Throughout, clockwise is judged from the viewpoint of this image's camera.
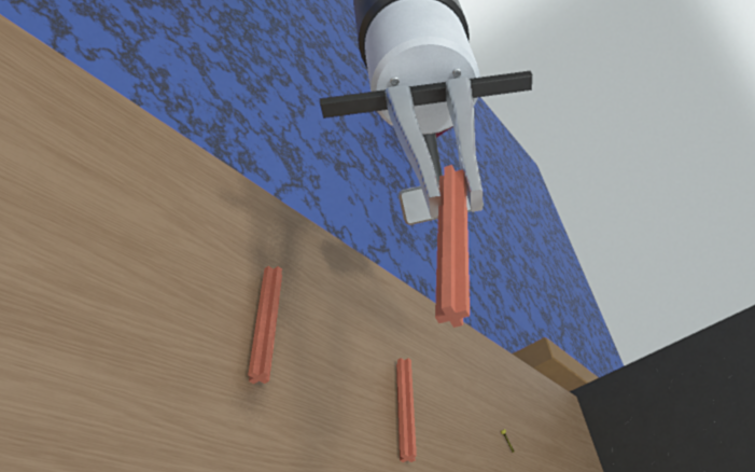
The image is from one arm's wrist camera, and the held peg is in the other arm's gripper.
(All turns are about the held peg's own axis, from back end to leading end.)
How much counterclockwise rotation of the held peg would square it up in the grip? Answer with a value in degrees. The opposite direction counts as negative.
-18
